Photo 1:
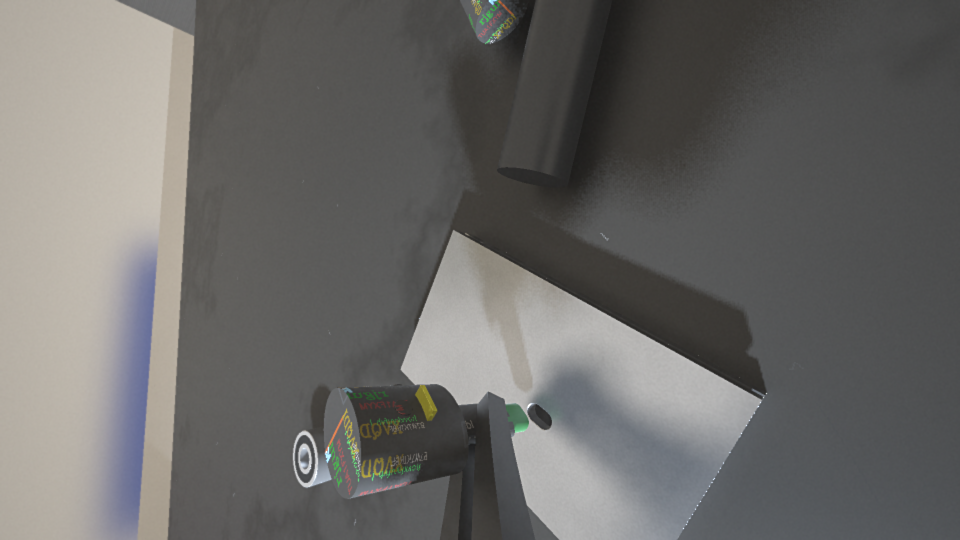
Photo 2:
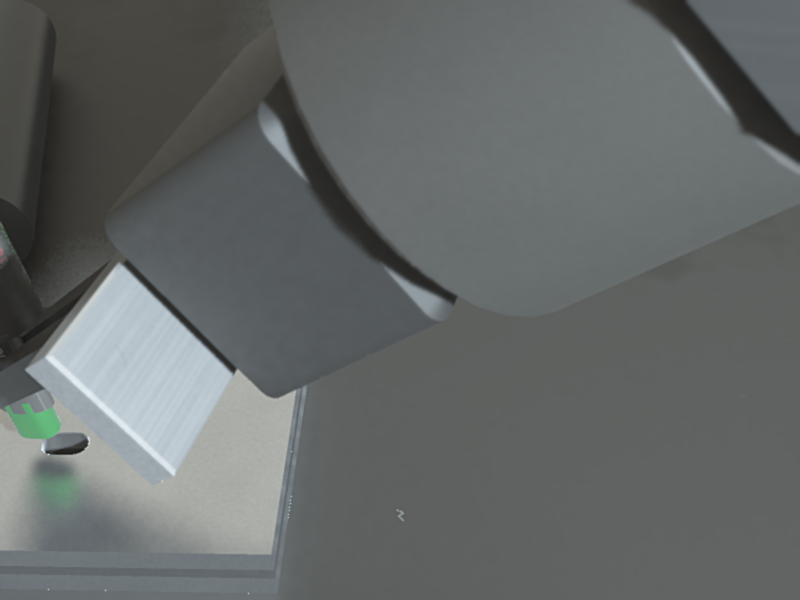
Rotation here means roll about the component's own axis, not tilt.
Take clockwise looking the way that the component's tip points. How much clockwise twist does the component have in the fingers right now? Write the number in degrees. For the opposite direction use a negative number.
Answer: -4.0
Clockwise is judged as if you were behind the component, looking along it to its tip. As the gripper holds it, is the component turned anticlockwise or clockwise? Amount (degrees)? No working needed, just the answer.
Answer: 4.0 deg anticlockwise
